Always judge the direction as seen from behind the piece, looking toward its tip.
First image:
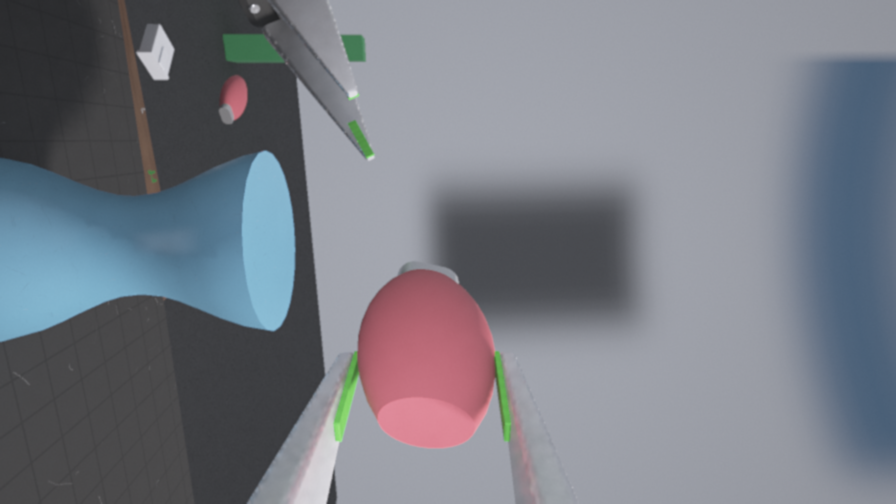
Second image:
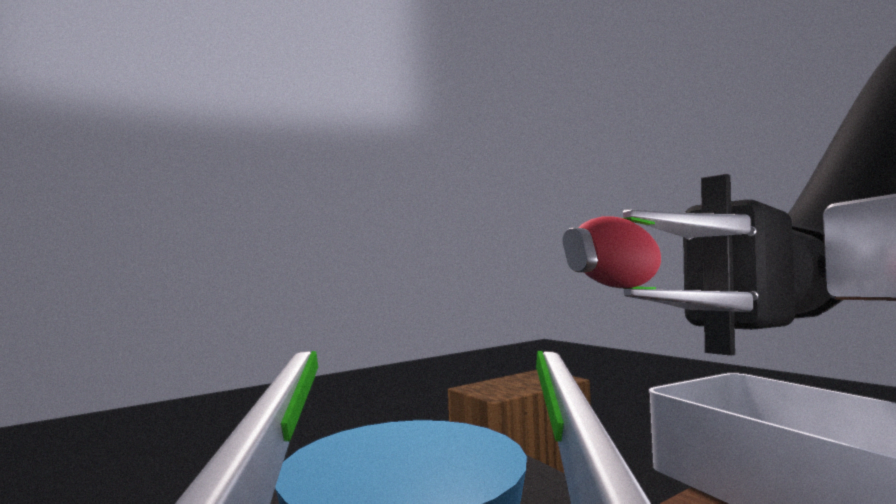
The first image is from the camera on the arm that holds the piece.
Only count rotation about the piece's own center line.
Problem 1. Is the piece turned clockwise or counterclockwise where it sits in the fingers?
clockwise
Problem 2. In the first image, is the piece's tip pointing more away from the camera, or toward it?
away
